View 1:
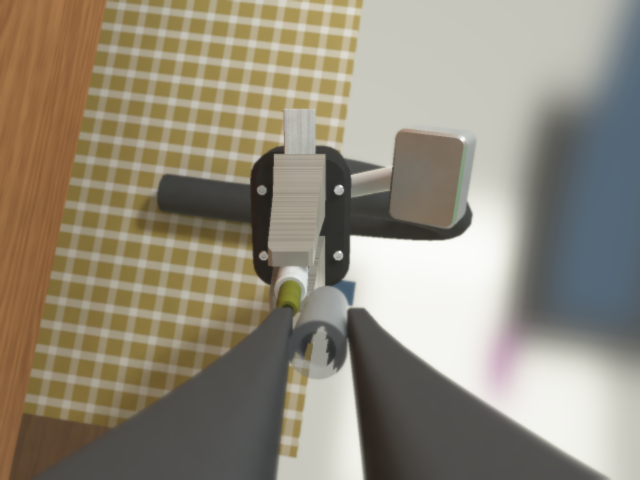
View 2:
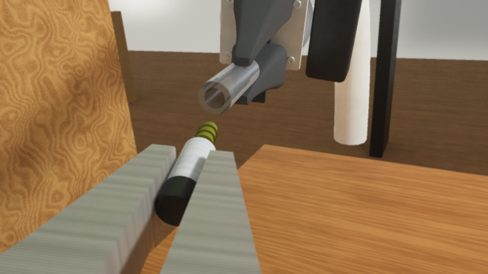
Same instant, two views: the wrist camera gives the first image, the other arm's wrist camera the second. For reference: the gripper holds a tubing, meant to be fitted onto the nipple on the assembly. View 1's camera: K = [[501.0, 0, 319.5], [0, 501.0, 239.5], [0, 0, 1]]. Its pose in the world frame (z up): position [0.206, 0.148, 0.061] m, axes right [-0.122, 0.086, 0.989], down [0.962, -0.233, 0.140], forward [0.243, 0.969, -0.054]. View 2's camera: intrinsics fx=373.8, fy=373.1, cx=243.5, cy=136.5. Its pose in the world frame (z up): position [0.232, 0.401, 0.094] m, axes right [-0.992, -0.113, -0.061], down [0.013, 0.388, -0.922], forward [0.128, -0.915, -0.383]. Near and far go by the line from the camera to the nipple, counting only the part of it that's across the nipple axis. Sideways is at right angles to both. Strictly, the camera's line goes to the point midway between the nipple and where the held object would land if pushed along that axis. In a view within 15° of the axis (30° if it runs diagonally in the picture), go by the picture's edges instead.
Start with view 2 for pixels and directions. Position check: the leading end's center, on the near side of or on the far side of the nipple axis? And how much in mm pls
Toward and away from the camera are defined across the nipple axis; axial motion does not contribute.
10.9 mm to the near side
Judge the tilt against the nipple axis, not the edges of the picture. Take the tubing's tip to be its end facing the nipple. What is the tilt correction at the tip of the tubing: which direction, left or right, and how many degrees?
Right, 10.3°
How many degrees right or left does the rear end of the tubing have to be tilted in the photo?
10.3° left.
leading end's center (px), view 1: (326, 307)
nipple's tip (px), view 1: (287, 310)
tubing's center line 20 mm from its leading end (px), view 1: (322, 324)
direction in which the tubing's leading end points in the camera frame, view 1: [0.06, -0.08, 1.00]
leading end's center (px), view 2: (214, 98)
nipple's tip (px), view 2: (209, 128)
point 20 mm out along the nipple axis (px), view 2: (218, 106)
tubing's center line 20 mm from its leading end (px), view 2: (232, 82)
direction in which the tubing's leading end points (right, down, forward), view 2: [-0.27, 0.39, -0.88]
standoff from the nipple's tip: 1.2 mm
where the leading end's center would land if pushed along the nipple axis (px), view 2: (213, 99)
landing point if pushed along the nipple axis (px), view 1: (326, 305)
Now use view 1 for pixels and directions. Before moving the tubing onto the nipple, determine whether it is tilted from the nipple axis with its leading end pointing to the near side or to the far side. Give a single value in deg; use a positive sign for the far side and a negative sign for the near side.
+9.5
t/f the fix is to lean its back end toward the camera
false
